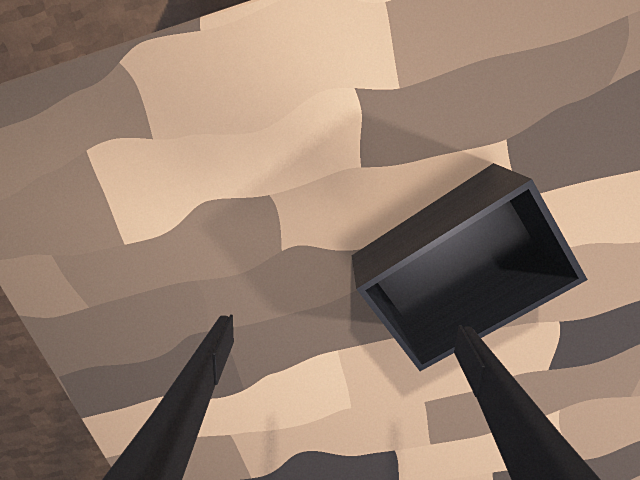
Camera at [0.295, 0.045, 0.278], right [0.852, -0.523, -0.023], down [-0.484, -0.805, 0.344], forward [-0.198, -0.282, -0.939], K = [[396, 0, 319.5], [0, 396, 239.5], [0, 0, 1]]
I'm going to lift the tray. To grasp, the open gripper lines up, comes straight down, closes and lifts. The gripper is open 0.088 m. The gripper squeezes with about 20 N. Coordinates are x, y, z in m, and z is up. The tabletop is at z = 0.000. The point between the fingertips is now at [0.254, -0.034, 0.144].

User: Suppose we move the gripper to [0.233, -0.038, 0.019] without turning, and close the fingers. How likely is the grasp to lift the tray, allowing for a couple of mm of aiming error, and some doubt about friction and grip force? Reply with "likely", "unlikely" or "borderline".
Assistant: unlikely

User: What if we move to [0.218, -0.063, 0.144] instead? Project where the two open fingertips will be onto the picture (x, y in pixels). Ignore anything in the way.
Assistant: [203, 414] and [406, 424]

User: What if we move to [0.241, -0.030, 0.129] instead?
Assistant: [211, 317] and [413, 326]

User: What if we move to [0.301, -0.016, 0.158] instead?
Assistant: [306, 250] and [576, 262]

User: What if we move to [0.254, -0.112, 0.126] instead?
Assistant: [334, 426] and [513, 435]

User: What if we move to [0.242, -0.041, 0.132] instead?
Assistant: [225, 339] and [428, 348]

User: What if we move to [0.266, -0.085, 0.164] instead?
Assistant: [325, 444] and [558, 456]

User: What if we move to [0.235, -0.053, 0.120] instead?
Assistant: [234, 348] and [420, 357]
